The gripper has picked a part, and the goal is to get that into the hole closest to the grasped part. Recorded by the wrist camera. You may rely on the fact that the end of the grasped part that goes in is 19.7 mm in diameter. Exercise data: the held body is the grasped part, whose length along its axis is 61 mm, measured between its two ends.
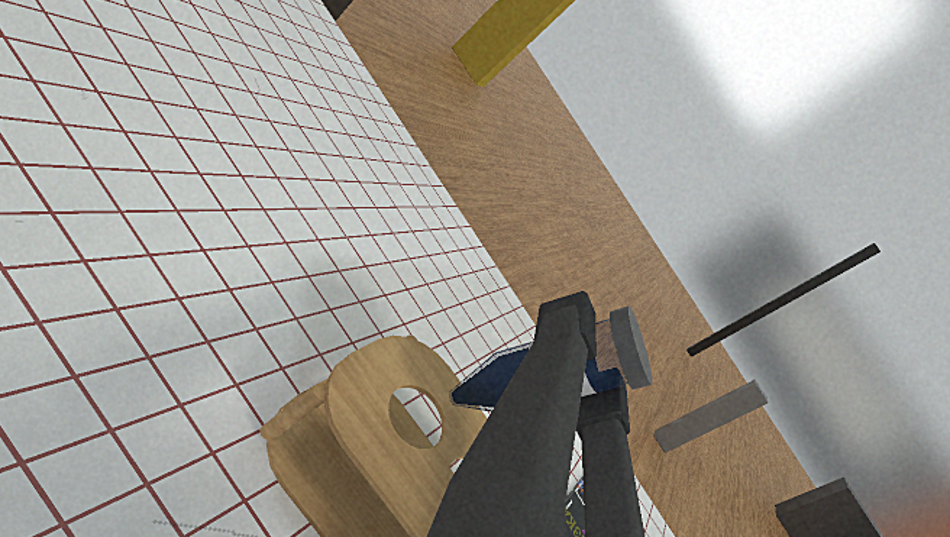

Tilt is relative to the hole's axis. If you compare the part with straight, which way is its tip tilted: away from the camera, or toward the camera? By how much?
Toward the camera, 10 degrees

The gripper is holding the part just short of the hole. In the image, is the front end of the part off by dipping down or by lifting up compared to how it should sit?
up

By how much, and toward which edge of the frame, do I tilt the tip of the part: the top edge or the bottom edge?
16° toward the bottom edge

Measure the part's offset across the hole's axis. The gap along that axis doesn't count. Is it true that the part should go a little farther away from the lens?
No
